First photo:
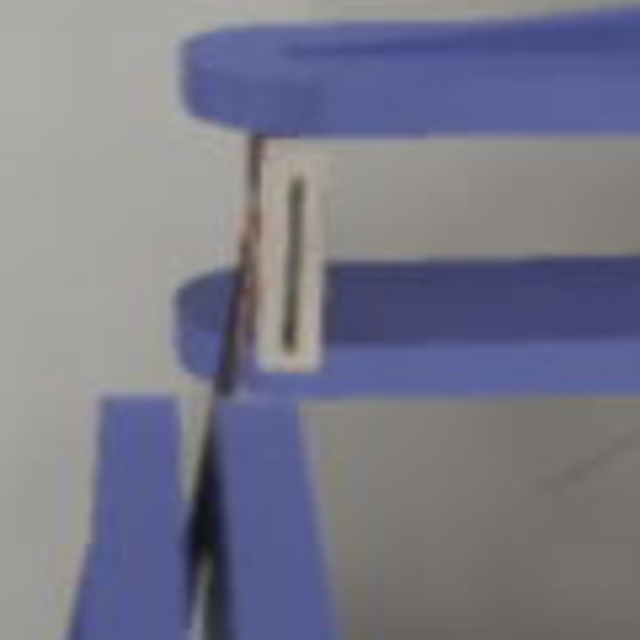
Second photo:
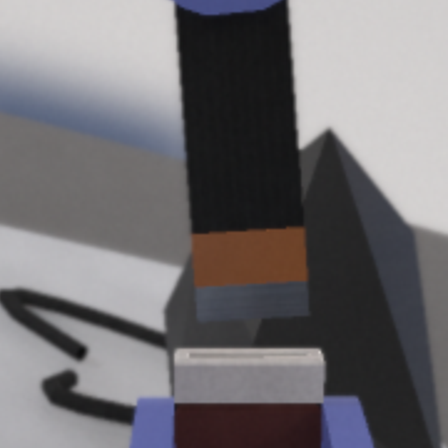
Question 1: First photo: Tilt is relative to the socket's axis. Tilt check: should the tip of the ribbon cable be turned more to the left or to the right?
left
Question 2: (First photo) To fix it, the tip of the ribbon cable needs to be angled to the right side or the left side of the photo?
It needs to be angled to the left side.
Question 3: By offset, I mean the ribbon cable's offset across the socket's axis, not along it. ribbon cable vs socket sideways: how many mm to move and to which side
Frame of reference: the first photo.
3 mm, right
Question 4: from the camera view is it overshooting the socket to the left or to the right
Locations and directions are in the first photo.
to the left
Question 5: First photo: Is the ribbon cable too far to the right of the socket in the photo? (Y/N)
N
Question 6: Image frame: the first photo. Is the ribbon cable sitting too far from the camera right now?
No
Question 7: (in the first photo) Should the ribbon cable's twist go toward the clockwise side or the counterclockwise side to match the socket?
counterclockwise
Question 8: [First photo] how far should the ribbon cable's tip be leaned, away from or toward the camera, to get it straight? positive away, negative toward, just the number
+3°
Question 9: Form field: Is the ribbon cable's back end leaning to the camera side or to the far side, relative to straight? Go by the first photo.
The back end leans 3° to the far side.
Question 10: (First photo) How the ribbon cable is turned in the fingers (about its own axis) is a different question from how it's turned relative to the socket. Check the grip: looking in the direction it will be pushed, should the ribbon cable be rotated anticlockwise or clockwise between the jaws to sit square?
It should be rotated anticlockwise between the jaws.
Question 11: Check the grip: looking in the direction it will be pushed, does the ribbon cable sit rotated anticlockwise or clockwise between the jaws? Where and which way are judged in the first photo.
It sits rotated clockwise between the jaws.
